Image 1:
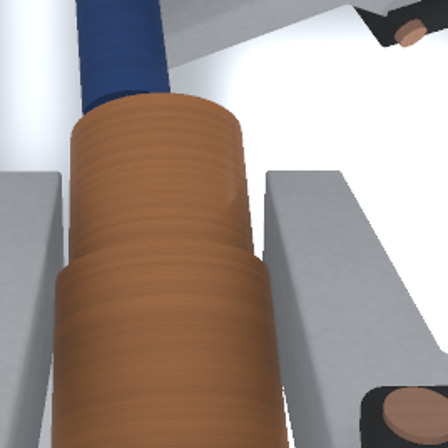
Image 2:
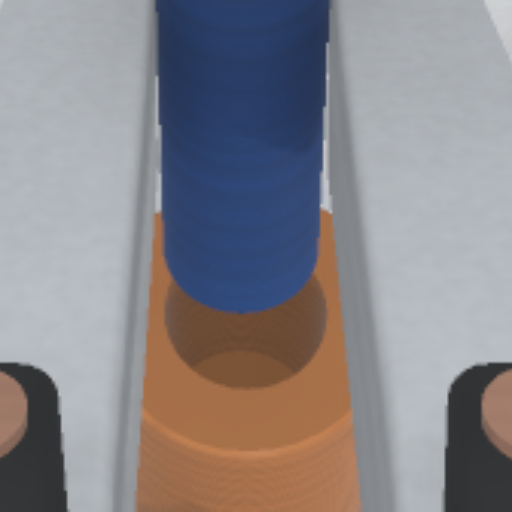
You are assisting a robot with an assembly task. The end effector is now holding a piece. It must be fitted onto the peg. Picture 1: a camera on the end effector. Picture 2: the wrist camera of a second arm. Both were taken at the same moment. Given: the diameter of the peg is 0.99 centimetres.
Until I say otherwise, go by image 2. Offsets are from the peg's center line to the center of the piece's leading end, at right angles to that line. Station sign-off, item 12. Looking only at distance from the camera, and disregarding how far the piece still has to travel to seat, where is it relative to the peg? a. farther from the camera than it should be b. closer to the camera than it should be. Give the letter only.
b
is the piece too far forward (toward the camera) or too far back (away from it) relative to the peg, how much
too far forward, 2.8 mm
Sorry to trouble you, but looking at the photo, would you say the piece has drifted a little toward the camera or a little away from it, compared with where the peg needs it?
toward
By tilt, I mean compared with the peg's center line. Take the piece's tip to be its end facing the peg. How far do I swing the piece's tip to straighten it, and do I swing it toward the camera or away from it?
3.5°, away from the camera
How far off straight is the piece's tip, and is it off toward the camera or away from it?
3.5°, toward the camera
